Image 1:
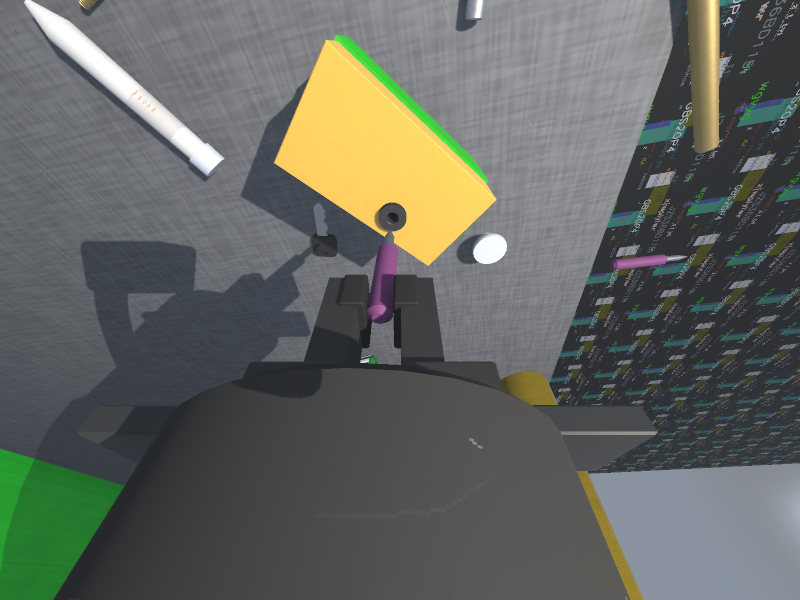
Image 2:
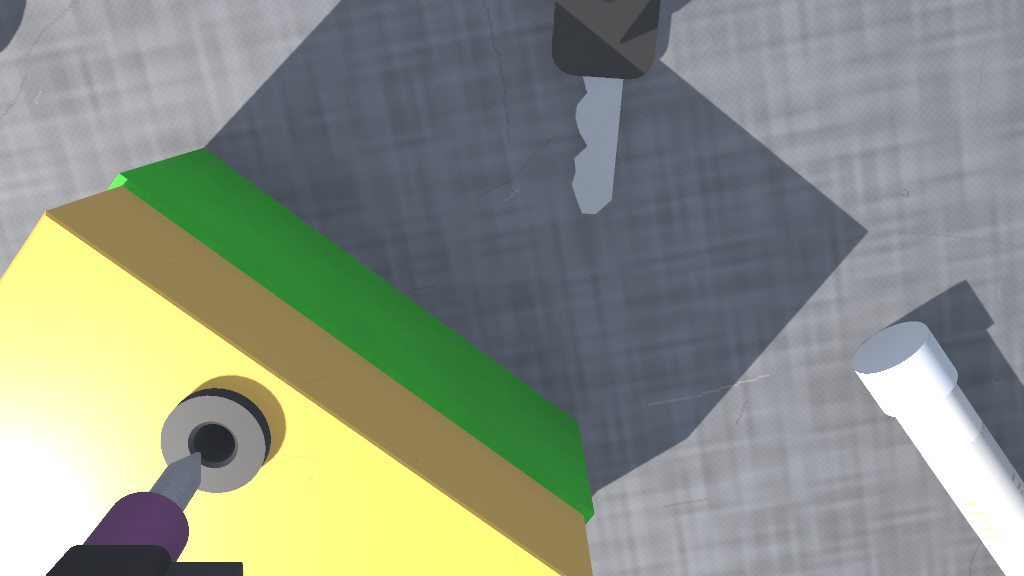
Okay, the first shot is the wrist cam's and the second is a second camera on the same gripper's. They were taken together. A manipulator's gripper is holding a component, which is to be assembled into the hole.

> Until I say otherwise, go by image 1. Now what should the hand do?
Tilt the component's rear end 2.1° to the right, pivoting on its tip. Shift the component 1 mm to the right and 2 mm toward the viewer. Then slide it straight in.
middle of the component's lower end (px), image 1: (390, 230)
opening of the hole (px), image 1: (392, 218)
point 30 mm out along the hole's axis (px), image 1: (390, 252)
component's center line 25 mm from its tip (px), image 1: (386, 260)
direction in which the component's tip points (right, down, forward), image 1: [0.04, -0.67, 0.74]
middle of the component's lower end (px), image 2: (198, 454)
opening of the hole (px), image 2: (212, 445)
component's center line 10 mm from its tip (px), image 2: (173, 491)
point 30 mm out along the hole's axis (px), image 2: (121, 564)
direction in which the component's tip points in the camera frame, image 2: [-0.04, -0.25, 0.97]
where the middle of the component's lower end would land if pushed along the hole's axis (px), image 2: (217, 429)
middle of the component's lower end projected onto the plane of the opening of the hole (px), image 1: (390, 222)
